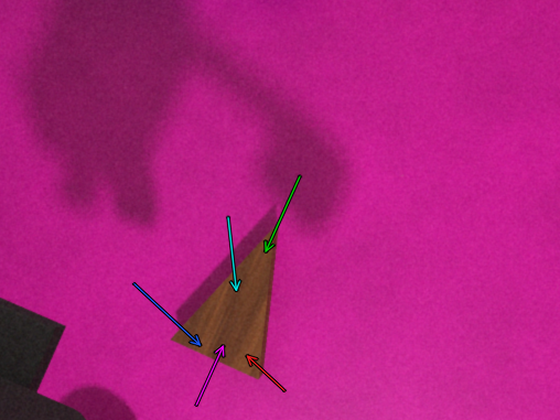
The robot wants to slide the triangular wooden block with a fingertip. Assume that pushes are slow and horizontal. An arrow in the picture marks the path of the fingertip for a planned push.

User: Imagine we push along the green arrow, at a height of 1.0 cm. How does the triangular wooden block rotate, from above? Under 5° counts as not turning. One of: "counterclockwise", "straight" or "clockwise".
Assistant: straight

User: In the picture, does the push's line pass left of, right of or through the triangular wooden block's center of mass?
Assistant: Through it

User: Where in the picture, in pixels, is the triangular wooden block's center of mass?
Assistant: (237, 313)

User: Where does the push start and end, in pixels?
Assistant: From (299, 176) to (265, 251)
